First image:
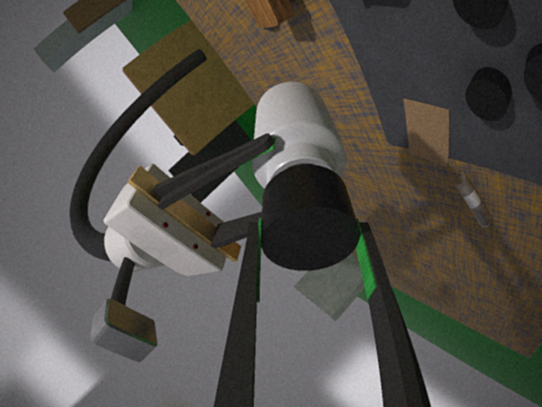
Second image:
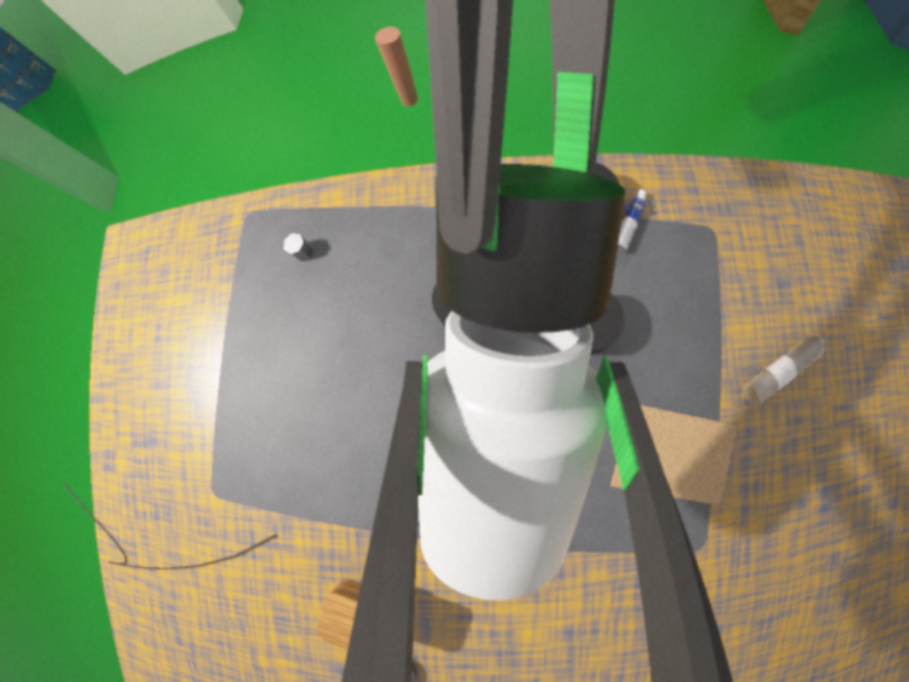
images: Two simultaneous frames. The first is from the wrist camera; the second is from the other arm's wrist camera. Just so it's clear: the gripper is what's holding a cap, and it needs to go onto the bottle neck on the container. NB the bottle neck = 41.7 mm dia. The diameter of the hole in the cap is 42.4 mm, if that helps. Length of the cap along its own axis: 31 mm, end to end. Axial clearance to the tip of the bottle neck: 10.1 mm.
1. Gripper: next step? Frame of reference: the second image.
It's lined up and straight, so guide it straight on.
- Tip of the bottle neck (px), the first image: (303, 187)
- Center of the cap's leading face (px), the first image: (305, 199)
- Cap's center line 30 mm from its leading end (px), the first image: (310, 242)
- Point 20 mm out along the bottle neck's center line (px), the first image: (306, 212)
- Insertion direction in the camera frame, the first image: [0.02, -0.67, 0.74]
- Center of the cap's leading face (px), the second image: (523, 290)
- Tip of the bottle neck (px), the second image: (520, 323)
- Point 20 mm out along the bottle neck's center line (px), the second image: (525, 256)
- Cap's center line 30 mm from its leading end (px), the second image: (530, 181)
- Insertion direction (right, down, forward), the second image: [0.00, 0.86, 0.51]
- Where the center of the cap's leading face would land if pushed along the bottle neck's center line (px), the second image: (520, 323)
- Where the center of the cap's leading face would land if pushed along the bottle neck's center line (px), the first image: (303, 187)
